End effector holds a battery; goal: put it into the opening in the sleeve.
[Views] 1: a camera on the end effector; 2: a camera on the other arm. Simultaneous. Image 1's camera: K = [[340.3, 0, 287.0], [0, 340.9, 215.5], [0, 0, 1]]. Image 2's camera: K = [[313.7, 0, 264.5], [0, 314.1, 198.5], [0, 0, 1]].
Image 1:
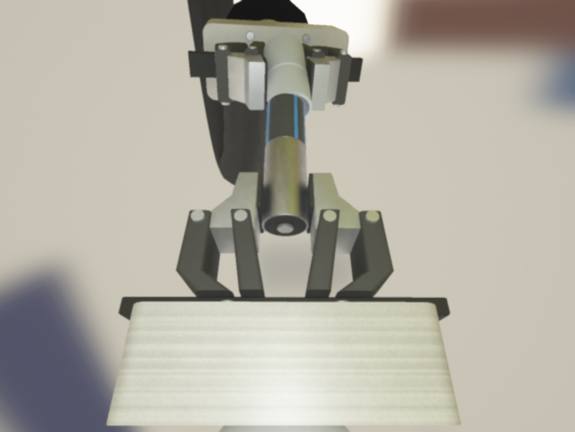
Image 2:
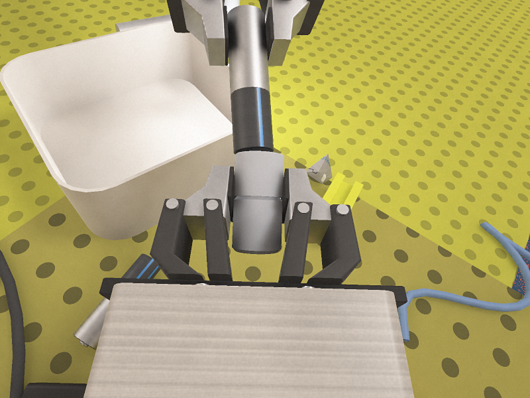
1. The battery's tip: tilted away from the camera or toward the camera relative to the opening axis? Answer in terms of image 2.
toward
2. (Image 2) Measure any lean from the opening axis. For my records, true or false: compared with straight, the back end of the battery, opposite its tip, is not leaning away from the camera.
False
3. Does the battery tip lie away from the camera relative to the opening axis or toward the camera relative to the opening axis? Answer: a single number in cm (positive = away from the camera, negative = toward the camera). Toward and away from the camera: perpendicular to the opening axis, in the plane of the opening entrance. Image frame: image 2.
0.26
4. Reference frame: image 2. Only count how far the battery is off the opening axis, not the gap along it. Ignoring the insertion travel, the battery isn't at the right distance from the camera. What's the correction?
Bring it closer to the camera.
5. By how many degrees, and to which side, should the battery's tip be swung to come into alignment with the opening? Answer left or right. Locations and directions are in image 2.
5 degrees, left
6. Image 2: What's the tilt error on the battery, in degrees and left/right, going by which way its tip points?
5° right
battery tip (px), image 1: (285, 108)
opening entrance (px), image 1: (290, 109)
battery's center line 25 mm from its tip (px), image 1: (285, 147)
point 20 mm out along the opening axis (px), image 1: (294, 142)
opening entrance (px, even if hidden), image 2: (259, 155)
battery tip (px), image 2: (253, 152)
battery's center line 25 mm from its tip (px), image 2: (250, 99)
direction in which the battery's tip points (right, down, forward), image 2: [0.06, 0.99, -0.09]
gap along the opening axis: 0.16 cm
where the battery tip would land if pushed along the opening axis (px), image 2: (253, 156)
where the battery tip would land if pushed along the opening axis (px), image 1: (285, 105)
